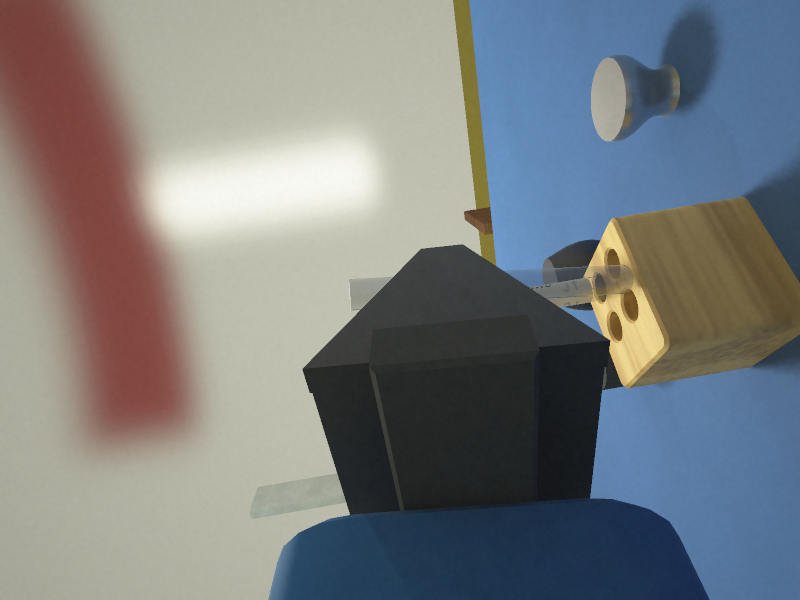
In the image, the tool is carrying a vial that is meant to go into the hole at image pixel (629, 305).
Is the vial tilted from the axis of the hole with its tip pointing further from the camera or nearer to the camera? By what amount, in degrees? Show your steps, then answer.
If it were straight, the vial would be seen about 65° from end-on
It's seen about 58° from end-on
Its rear end leans 65 - 58 = 7° nearer to the camera, so its tip points further from the camera
=> Further, 7°
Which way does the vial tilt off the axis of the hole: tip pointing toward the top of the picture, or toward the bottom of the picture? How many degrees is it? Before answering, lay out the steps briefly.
Tip at (625, 279)
50 mm back along its center line: (459, 288)
If it were straight, that would be at (457, 307)
The difference has a component of 17.3 px toward the top of the picture
At about 3.5 px/mm, that's 17.3 / 3.5 = 4.9 mm
Its rear end leans asin(4.9 / 50) = 6° that way, so its tip points toward the bottom of the picture
=> Down, 6°
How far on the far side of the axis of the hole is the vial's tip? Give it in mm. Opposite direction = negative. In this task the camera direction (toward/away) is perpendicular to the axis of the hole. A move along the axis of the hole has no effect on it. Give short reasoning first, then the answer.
Tip at (625, 279), hole at (629, 305)
Gap along the axis ≈ 2.9 mm
Pushed straight in, it lands at (635, 277)
Its miss has a component of 11.4 px nearer to the camera
Scale that way ≈ 1.55 px/mm
Offset = 11.4 / 1.55 = 7.4 mm
=> -7.4
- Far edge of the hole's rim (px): (621, 306)
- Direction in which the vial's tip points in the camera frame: [0.99, -0.06, 0.14]
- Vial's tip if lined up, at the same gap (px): (619, 306)
